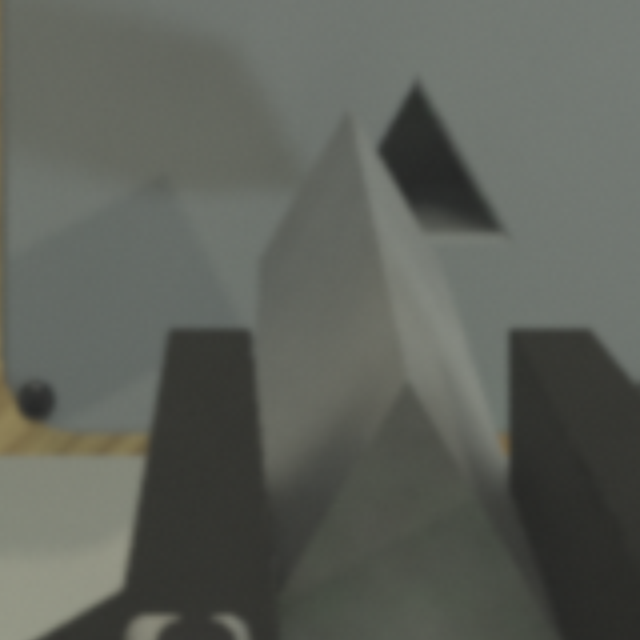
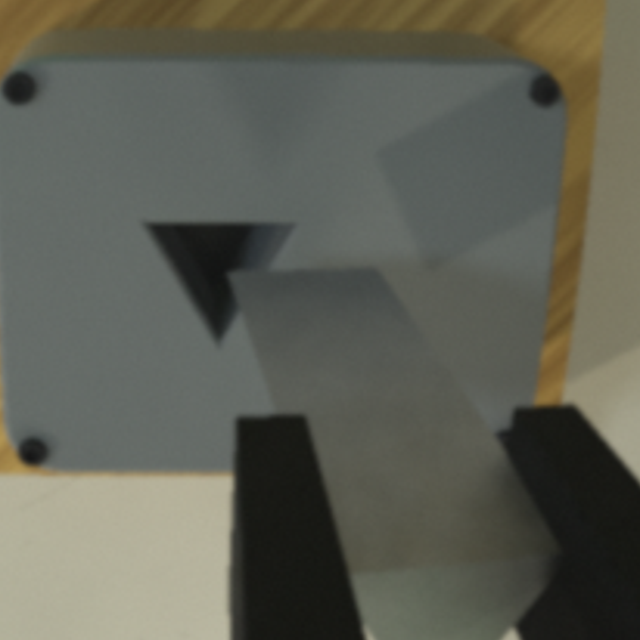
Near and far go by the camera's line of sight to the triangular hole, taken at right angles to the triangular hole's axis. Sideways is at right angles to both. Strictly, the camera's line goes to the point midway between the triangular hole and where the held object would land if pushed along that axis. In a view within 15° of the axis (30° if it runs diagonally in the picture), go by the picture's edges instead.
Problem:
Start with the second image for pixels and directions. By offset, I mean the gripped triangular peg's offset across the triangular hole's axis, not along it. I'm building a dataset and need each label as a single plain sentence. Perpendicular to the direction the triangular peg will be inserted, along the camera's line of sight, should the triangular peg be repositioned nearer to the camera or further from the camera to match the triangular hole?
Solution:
It should be repositioned nearer to the camera.

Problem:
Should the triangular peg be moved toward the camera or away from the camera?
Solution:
toward the camera

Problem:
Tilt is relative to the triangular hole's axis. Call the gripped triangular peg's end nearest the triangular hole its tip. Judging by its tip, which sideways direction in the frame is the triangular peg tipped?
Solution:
Left

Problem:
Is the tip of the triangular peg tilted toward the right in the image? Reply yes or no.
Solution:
no

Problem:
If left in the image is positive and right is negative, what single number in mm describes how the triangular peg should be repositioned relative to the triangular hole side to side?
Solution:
+10.7 mm
